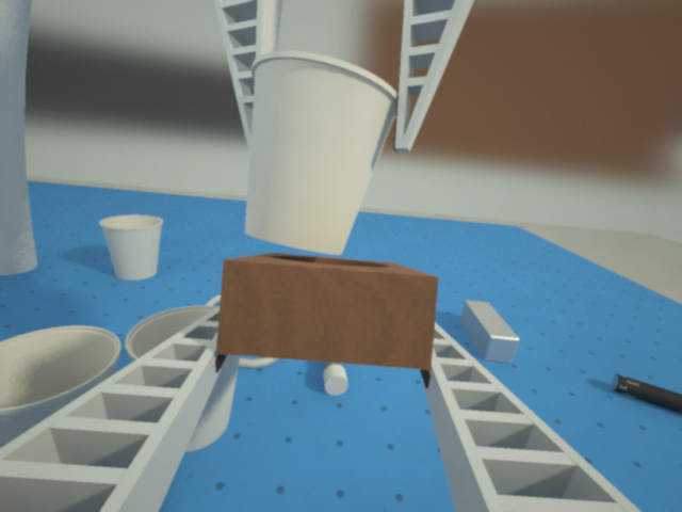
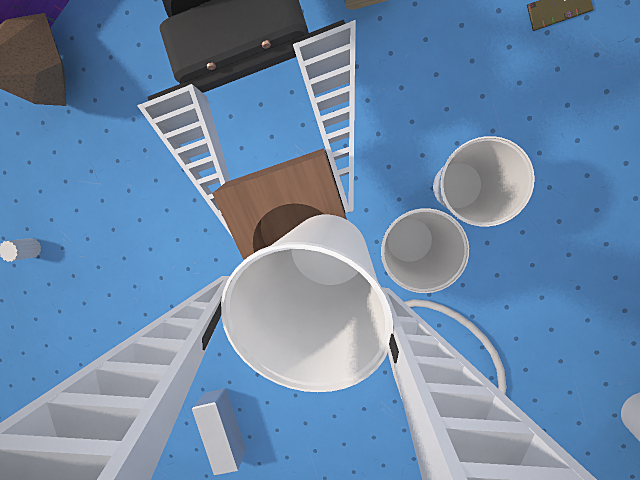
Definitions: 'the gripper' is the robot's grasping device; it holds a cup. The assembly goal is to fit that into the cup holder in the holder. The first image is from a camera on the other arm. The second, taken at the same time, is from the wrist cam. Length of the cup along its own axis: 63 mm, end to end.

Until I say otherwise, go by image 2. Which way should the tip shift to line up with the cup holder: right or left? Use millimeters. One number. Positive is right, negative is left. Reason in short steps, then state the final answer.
Tip at (327, 251), cup holder at (296, 245)
Gap along the axis ≈ 6.0 mm
Pushed straight in, it lands at (327, 246)
Its miss has a component of 31.6 px right
Scale that way ≈ 1.83 px/mm
Offset = 31.6 / 1.83 = 17.3 mm
So: -17.3
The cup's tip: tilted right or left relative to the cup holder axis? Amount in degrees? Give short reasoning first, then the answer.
Tip at (327, 251)
50 mm back along its center line: (310, 304)
If it were straight, that would be at (330, 306)
The difference has a component of 20.4 px left
At about 2.6 px/mm, that's 20.4 / 2.6 = 7.8 mm
Its rear end leans asin(7.8 / 50) = 9° that way, so its tip points right
So: right, 9°
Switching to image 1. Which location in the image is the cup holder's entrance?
(331, 261)
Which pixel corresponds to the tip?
(294, 242)
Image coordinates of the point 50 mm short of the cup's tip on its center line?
(320, 124)
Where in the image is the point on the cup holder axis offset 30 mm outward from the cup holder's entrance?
(337, 186)
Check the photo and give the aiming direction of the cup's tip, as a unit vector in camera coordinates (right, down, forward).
[-0.23, 0.97, 0.07]
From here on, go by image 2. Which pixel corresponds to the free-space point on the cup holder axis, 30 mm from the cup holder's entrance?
(291, 271)
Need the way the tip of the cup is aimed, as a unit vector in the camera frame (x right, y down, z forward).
[0.16, -0.35, 0.92]
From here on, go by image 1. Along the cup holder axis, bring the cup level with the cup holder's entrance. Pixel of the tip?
(293, 257)
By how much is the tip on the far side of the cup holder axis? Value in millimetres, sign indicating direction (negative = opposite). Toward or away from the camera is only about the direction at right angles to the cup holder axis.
7.4
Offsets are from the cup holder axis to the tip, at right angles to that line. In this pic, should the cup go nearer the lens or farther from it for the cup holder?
Nearer
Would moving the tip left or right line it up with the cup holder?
right
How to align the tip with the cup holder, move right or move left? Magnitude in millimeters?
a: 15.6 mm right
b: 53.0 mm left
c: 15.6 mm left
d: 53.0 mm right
a
